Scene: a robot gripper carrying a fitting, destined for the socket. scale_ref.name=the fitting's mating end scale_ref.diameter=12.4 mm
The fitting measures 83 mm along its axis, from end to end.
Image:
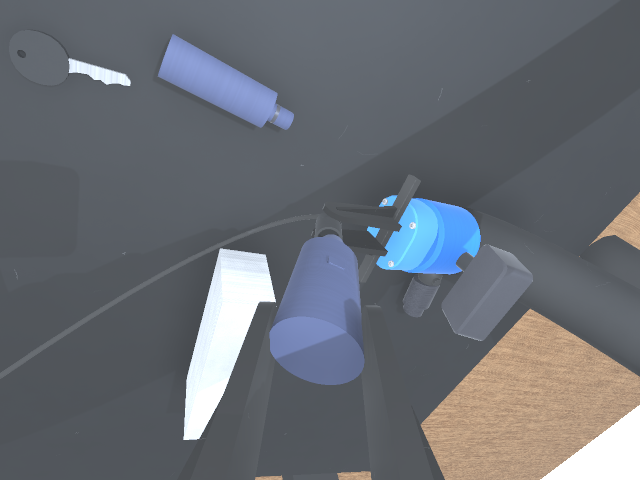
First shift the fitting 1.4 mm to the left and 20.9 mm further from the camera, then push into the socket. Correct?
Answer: No. Tilt the fitting's rear end 3° to the right and 8° further from the camera, pivoting on its tip. Then make that move, and guide it straight in.
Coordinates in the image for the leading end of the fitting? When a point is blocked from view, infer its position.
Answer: [331, 246]
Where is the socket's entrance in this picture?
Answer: [328, 239]
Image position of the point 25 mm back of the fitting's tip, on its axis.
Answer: [328, 266]
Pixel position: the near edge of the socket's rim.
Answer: [328, 229]
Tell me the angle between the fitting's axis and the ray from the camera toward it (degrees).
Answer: 19
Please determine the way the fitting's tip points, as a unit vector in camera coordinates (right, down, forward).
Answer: [0.07, -0.30, 0.95]
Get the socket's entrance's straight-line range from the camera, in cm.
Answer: 22.5 cm
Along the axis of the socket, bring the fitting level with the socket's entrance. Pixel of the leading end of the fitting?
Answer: [330, 207]
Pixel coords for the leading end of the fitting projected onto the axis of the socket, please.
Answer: [328, 284]
